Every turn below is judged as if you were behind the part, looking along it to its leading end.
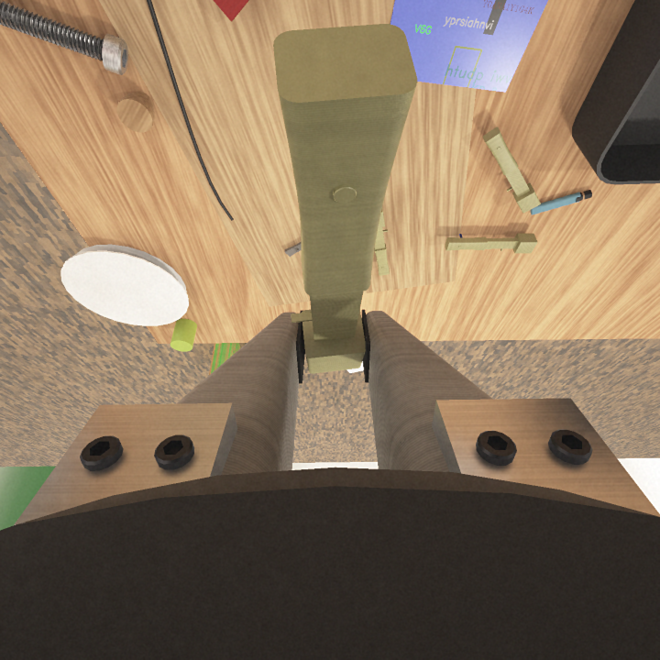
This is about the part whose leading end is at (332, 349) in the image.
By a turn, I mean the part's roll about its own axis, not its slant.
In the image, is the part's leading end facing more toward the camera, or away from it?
away
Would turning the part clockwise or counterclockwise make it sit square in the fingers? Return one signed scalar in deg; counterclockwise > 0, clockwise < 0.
-6
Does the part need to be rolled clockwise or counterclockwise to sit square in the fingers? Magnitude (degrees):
6 degrees clockwise
